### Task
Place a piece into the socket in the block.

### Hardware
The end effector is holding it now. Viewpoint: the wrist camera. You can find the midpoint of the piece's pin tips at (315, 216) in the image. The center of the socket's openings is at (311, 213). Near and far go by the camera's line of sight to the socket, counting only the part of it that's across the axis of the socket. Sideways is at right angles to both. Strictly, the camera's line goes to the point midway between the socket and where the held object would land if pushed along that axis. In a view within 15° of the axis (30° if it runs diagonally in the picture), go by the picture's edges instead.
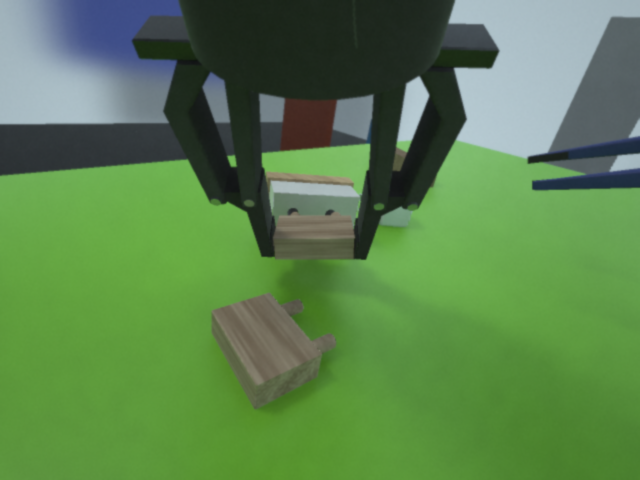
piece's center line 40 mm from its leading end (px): (314, 245)
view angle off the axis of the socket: 28°
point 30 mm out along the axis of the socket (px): (321, 233)
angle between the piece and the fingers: 64°
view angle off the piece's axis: 25°
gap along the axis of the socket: 11 mm
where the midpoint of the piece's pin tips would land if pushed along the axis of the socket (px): (312, 209)
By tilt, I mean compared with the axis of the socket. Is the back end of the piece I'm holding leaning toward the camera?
Yes.
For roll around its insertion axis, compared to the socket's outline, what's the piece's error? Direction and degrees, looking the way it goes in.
Counterclockwise 9°
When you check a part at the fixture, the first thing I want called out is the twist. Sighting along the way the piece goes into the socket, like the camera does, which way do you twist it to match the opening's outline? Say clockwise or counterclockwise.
clockwise
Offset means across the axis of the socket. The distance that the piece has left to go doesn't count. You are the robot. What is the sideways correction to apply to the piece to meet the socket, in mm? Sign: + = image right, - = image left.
-2 mm
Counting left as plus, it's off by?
-2 mm
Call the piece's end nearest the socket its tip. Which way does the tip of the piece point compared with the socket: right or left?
Right
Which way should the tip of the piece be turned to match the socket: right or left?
Left
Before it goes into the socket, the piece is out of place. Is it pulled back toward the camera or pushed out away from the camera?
Pulled back
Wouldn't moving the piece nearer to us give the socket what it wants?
No
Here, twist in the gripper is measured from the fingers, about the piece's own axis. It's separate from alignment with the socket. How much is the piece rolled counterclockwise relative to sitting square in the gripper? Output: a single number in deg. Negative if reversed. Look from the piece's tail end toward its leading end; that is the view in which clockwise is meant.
+2
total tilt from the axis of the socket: 13°
